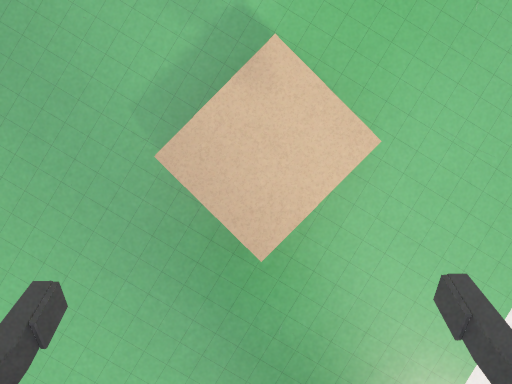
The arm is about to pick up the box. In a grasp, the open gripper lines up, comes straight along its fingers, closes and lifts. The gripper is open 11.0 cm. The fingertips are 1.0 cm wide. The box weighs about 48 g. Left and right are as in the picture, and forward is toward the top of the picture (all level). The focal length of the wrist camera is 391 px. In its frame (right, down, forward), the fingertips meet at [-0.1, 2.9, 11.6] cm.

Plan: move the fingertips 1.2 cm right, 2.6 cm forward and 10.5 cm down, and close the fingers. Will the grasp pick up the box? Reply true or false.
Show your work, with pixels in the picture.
Open fingertips: [173, 193] and [368, 190]
Their height above the table: 0.7 cm
Way in: clear.
The fingers overlap it by 2.8 cm from their tips.
They meet a corner or a slope.
That's too steep for friction to hold.
Answer: false
